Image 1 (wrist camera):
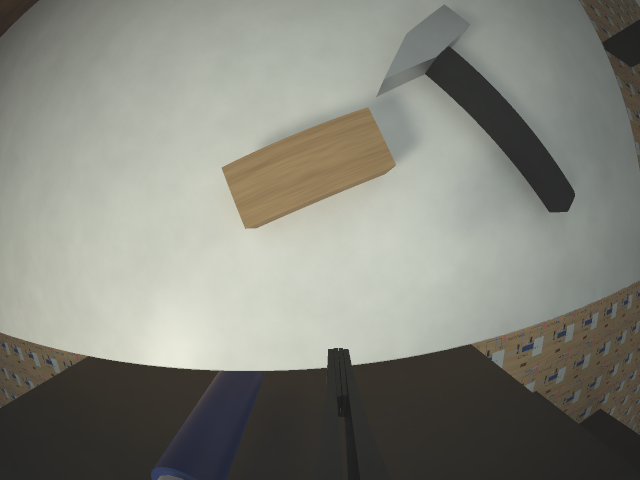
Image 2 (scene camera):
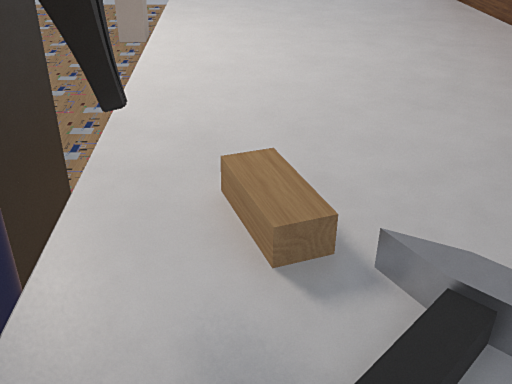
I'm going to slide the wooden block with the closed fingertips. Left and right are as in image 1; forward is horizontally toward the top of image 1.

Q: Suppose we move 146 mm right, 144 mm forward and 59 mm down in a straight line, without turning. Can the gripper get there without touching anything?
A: Yes
